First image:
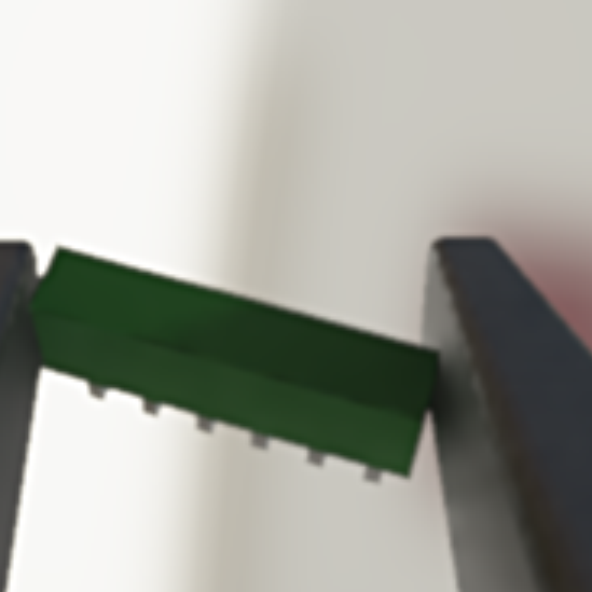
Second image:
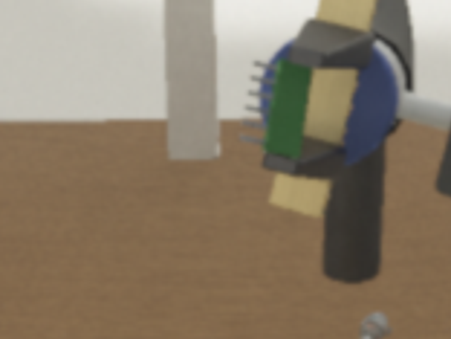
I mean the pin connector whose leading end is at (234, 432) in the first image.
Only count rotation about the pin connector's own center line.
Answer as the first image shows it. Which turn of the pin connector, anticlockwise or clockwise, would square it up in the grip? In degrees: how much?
18° anticlockwise

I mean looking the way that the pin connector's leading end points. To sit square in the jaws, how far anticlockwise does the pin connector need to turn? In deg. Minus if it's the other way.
18
